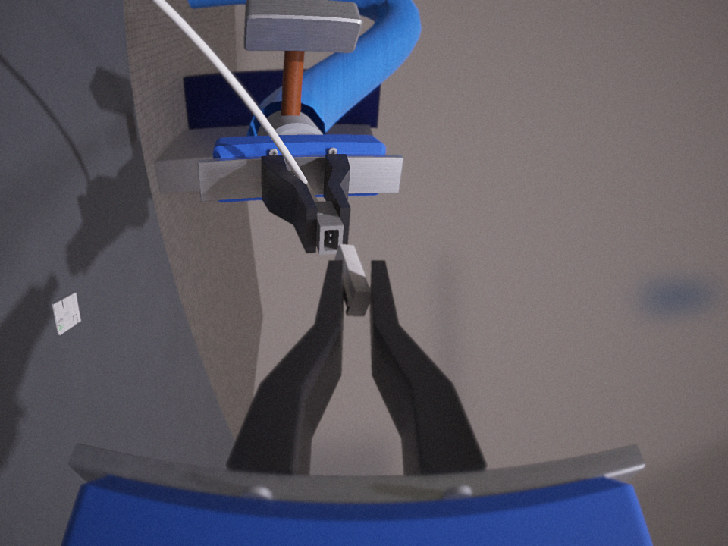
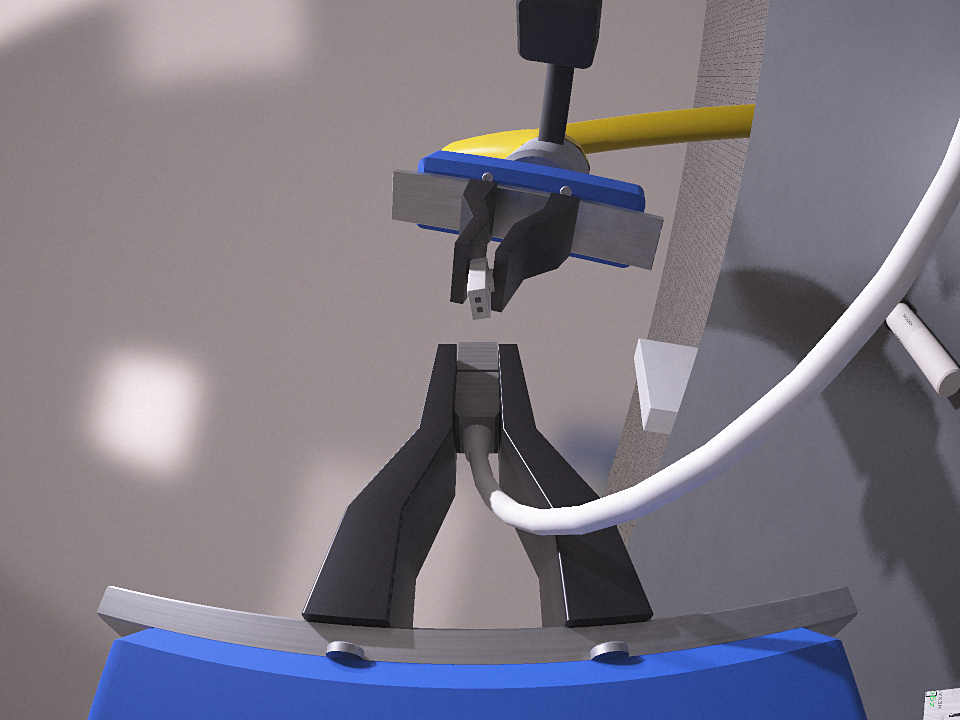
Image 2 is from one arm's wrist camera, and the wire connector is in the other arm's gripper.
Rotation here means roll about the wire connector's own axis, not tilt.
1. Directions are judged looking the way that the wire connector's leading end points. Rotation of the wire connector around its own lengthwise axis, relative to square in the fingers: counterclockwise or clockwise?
clockwise
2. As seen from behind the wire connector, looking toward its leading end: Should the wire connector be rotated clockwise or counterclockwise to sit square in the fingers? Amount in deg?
16.2° counterclockwise
